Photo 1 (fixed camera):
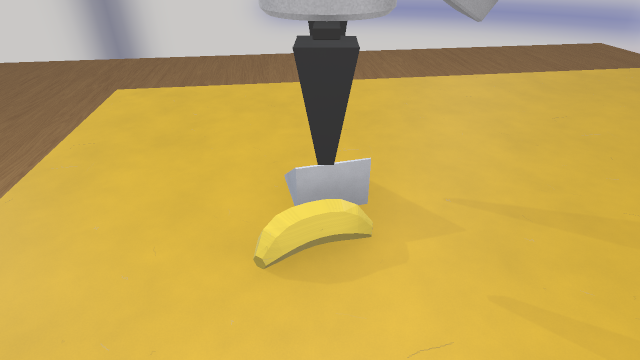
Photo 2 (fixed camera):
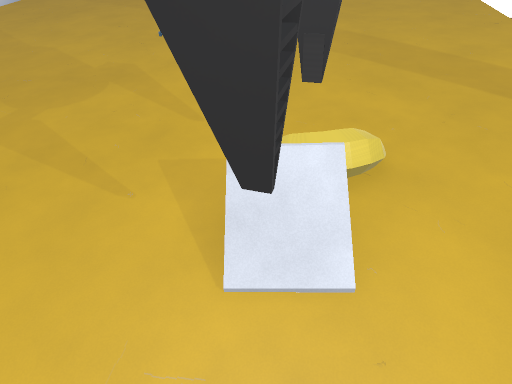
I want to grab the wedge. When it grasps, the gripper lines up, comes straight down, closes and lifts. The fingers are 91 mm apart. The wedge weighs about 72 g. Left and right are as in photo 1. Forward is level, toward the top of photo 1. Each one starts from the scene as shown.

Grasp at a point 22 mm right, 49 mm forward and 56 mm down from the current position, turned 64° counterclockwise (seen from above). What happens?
It slips out as the fingers close.

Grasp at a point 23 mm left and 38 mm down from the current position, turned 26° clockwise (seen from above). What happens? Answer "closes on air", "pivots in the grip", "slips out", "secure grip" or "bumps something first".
slips out
